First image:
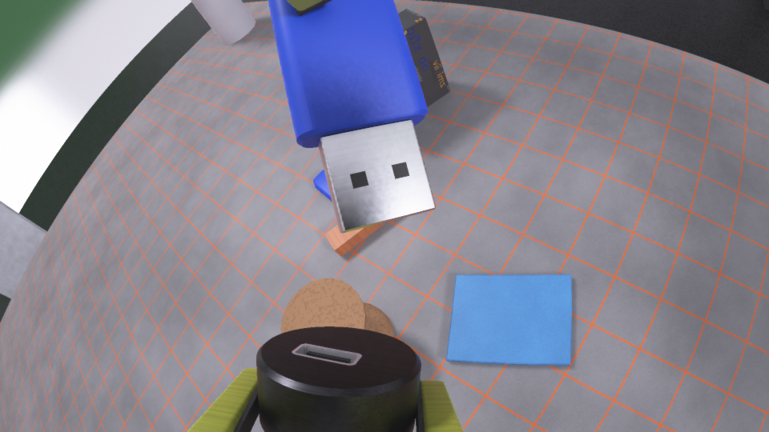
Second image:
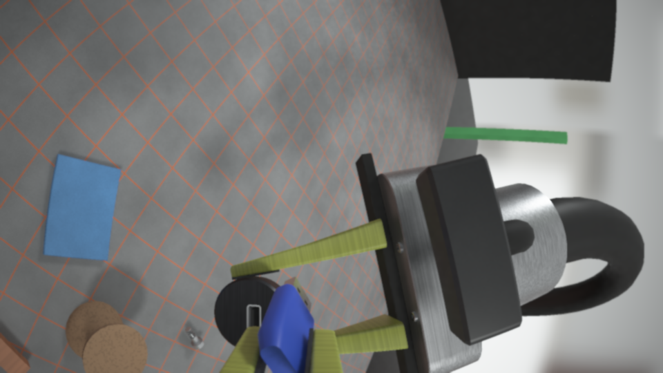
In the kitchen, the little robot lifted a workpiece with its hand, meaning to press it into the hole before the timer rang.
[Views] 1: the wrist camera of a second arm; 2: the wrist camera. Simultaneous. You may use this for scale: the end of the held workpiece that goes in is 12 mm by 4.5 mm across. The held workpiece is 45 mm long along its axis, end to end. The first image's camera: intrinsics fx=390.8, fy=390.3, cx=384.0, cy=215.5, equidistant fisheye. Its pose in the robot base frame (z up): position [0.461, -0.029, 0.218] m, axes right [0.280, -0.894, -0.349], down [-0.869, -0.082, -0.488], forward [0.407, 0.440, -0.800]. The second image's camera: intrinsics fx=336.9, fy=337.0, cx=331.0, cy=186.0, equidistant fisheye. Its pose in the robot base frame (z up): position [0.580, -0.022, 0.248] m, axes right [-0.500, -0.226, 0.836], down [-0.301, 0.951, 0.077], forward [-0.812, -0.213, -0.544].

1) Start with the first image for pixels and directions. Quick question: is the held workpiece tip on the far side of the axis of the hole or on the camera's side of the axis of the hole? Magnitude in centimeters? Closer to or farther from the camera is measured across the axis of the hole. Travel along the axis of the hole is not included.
Camera's side, 2.73 cm

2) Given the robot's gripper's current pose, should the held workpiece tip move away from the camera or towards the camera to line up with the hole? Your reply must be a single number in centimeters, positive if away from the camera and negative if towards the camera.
2.73

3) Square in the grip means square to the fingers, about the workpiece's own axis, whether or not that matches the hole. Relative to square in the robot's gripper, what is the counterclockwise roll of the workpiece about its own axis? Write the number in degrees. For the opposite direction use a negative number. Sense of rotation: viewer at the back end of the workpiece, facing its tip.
27.2

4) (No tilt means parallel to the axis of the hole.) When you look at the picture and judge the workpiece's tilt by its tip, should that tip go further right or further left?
The tip should go further left.

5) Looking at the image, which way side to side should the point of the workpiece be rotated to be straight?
Left

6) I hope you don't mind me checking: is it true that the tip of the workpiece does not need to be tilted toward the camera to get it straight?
Yes

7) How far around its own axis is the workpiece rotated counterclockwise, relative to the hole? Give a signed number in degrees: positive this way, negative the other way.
27.2
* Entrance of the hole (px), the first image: (326, 354)
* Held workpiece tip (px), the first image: (387, 221)
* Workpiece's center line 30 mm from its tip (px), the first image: (334, 14)
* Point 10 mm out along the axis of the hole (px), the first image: (328, 309)
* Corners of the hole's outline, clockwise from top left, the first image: (294, 352), (304, 344), (359, 355), (351, 364)
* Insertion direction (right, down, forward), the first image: [-0.07, 1.00, 0.05]
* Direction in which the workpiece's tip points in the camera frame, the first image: [0.25, 0.97, -0.01]
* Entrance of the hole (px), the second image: (253, 319)
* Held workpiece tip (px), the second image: (298, 292)
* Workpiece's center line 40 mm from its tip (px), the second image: (283, 355)
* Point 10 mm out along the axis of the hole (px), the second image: (248, 323)
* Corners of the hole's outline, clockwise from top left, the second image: (248, 305), (259, 306), (259, 333), (248, 332)
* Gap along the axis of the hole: 3.02 cm
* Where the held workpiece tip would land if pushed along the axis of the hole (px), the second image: (305, 286)
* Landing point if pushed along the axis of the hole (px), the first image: (373, 429)

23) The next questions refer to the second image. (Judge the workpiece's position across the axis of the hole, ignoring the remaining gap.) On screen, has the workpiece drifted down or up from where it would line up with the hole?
Up
